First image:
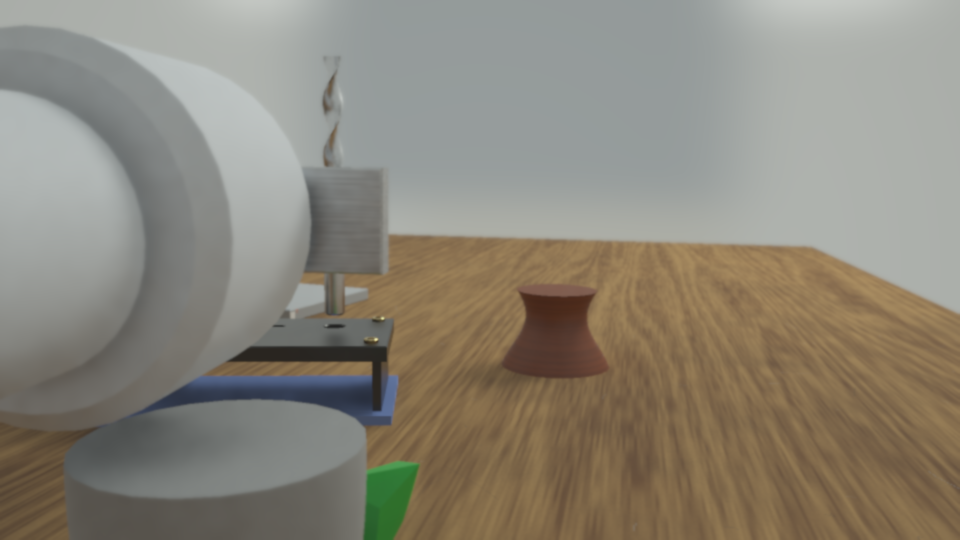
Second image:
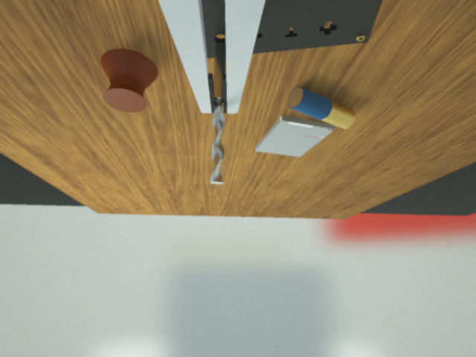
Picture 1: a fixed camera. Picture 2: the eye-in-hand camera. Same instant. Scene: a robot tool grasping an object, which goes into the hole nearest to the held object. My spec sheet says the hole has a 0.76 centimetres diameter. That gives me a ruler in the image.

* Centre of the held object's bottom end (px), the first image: (334, 314)
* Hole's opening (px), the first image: (334, 326)
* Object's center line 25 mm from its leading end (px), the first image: (334, 243)
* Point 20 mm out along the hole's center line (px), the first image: (333, 270)
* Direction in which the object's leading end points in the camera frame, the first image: [-0.01, 0.99, 0.13]
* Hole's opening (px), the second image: (220, 39)
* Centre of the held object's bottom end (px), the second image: (220, 46)
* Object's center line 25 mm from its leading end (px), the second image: (219, 79)
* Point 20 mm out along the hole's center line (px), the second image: (220, 66)
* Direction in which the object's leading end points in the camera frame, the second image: [0.00, -0.94, 0.33]
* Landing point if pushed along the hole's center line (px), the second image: (220, 40)
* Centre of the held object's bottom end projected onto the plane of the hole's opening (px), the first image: (335, 325)
